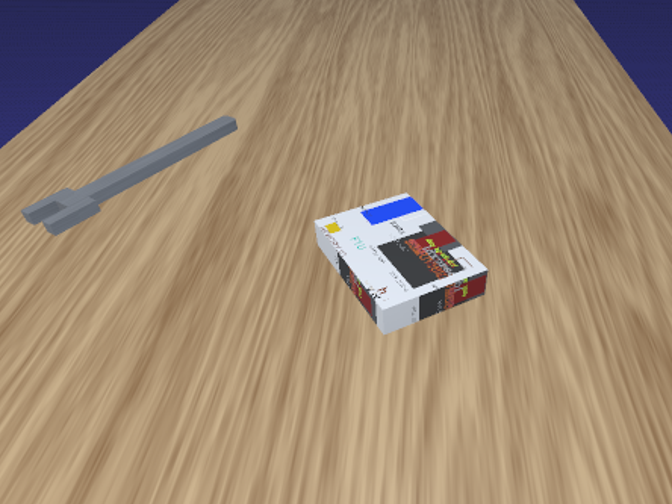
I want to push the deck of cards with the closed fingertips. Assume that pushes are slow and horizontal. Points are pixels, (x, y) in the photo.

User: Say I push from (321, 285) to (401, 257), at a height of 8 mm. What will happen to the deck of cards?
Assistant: It slides along with almost no turn.
